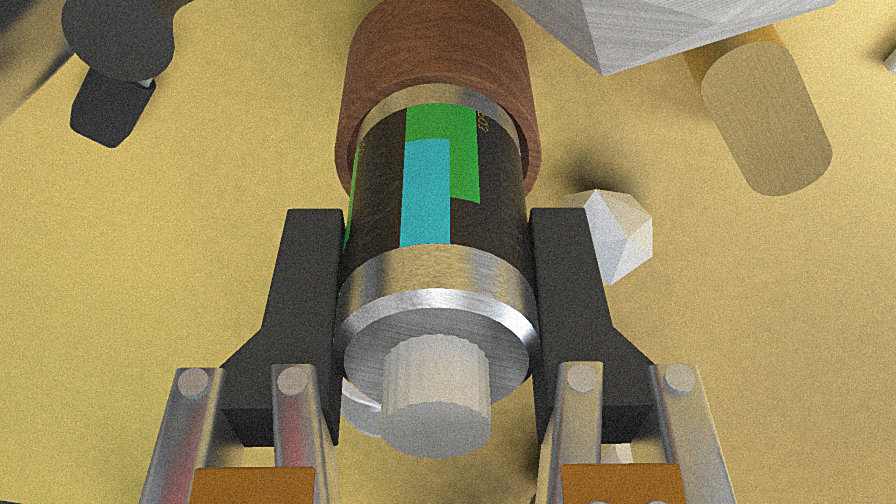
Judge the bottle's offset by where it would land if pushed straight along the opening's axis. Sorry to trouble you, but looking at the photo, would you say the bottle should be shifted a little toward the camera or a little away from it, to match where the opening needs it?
away
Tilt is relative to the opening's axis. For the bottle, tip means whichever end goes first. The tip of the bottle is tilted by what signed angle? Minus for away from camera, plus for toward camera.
+2°
